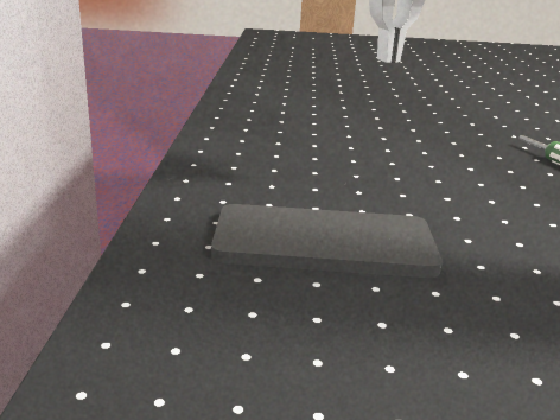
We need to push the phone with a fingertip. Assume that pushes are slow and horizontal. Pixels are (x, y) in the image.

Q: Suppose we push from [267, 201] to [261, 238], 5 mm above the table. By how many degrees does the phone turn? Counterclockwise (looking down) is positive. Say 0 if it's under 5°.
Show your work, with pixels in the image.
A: In the image, it goes mostly down.
The center of mass is at [324, 238].
The push's line passes left of the center of mass.
Pushing down, left of the center of mass, turns it counterclockwise.
Answer: 29
